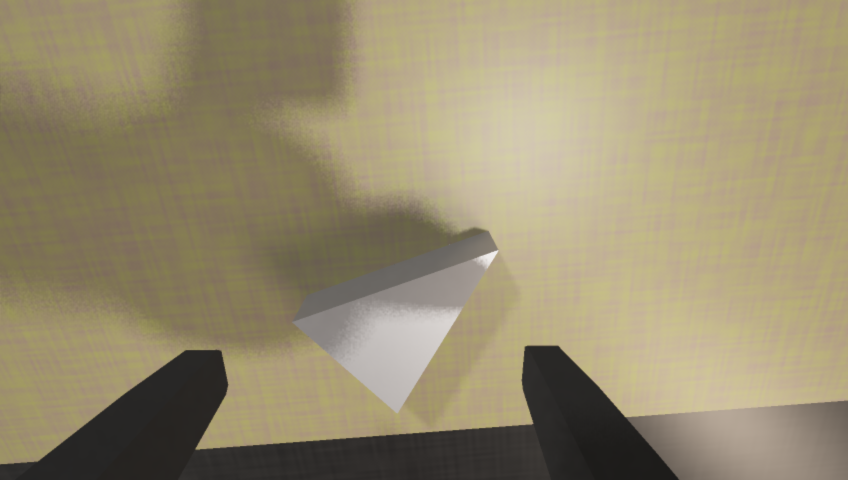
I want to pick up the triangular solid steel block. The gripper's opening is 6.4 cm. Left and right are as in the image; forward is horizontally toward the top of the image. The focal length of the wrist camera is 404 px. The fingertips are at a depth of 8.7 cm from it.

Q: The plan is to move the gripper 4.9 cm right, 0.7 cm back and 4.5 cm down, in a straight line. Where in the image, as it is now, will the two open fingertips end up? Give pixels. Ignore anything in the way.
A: (441, 297) and (635, 295)

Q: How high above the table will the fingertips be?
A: 0.2 cm

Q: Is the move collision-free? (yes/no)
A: no

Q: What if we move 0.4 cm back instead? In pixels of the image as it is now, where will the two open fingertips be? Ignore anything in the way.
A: (227, 382) and (521, 378)

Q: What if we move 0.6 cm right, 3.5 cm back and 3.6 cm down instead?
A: (309, 387) and (504, 384)

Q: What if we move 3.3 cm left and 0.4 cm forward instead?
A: (65, 352) and (371, 348)

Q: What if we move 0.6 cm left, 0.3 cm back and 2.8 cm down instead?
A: (252, 312) and (478, 309)
